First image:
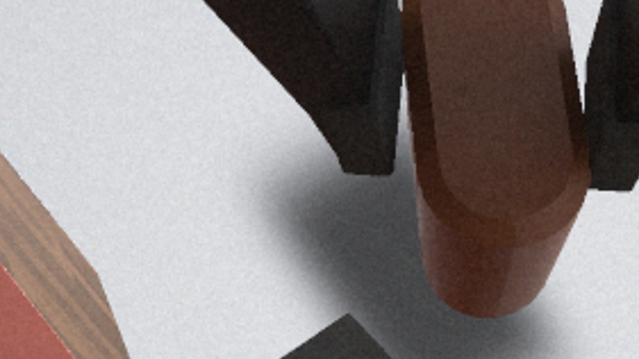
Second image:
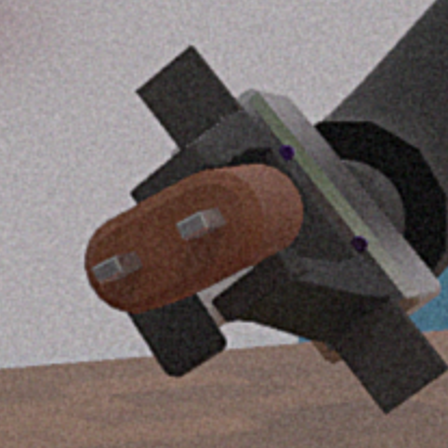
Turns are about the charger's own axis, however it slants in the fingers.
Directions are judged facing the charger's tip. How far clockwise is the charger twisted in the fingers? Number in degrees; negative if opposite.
11
